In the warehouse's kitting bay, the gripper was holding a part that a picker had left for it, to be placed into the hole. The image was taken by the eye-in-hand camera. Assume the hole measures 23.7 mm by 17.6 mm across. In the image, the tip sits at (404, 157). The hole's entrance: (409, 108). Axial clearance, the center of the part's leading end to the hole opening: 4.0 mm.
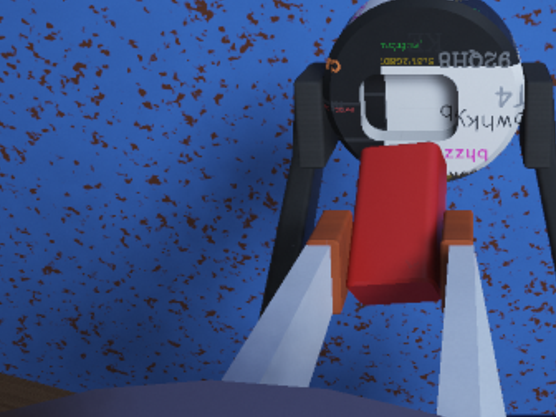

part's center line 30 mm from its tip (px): (396, 276)
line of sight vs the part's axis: 60°
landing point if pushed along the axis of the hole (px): (406, 149)
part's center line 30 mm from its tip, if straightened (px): (391, 224)
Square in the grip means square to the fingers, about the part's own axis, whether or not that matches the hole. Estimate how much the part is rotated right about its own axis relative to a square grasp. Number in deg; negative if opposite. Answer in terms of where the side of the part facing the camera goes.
-10
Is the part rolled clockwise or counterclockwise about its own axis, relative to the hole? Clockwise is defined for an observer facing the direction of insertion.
counterclockwise
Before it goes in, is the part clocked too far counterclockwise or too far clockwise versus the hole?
counterclockwise
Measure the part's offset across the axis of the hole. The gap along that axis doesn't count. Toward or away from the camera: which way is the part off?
Away from the camera
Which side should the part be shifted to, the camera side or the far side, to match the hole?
The camera side, 11 mm.
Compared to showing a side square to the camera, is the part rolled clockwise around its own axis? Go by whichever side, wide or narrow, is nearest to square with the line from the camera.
no
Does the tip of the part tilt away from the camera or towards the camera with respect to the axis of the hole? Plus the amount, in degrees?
towards, 32°
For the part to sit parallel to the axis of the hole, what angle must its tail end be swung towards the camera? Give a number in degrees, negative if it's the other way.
32
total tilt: 33°
